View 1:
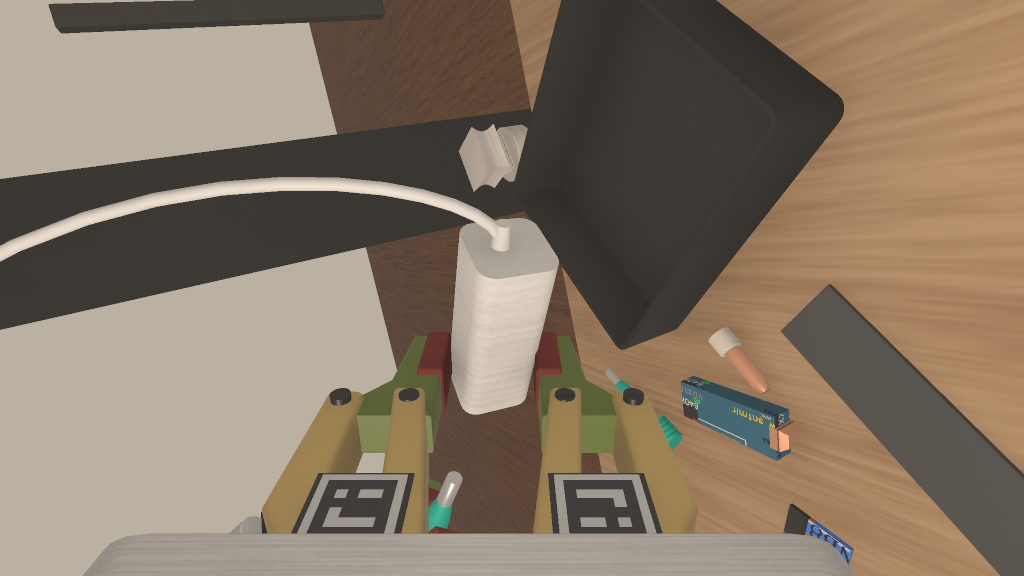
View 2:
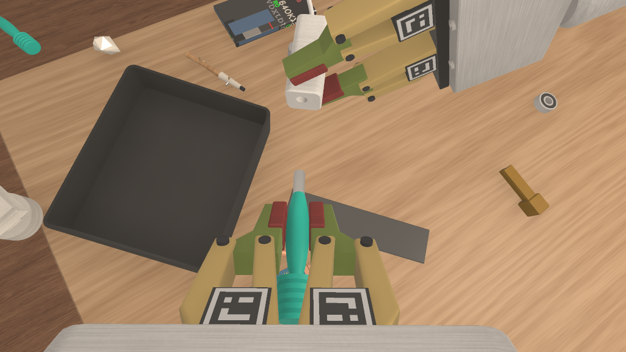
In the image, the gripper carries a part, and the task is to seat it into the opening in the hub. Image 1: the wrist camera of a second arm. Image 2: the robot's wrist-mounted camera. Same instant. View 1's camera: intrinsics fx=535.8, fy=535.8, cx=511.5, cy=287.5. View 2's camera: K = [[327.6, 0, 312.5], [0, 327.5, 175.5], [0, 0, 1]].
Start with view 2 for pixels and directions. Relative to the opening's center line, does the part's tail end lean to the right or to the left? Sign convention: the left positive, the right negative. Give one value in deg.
-5

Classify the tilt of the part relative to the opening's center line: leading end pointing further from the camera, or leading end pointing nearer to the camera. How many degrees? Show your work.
If it were straight, the part would be seen about 72° from end-on
It's seen about 56° from end-on
Its tail end leans 72 - 56 = 16° nearer to the camera, so its leading end points further from the camera
Final answer: 16° further

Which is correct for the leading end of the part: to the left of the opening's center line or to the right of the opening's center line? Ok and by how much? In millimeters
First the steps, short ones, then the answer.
Leading end at (299, 172), opening at (301, 99)
Gap along the axis ≈ 44.0 mm
Pushed straight in, it lands at (310, 94)
Its miss has a component of 7.4 px to the right
Scale that way ≈ 1.86 px/mm
Offset = 7.4 / 1.86 = 4.0 mm
Final answer: 4.0 mm right

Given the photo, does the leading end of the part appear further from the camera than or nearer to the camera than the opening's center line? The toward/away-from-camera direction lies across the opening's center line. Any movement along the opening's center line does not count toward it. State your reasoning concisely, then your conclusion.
View 2: leading end at (299, 172), opening at (301, 99)
View 1: leading end at (454, 477), opening at (480, 382)
Let g be the gap along the axis, d the offset away from view 2's camera, and s the offset to the right in view 2
s ≈ 4.0 mm
In view 2 it looks 34.5 mm out along the axis: 0.87 g + 0.5 d - 0.01 s = 34.5
In view 1 it looks -4.0 mm across the axis (right is positive): 0.86 d + 0.51 s = -4.0
Solving: g = 43.7 mm, d = -7.0 mm
Final answer: nearer
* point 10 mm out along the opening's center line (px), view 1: (477, 402)
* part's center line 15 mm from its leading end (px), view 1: (442, 505)
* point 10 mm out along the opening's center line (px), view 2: (299, 116)
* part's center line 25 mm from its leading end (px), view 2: (297, 219)
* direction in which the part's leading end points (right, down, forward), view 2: [0.00, -0.83, 0.55]
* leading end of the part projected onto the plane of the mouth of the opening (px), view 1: (463, 400)

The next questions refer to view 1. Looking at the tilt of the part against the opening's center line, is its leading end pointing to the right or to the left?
right

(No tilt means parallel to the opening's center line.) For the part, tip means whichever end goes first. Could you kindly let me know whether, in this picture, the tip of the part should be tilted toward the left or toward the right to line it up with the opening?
The tip should be tilted toward the left.
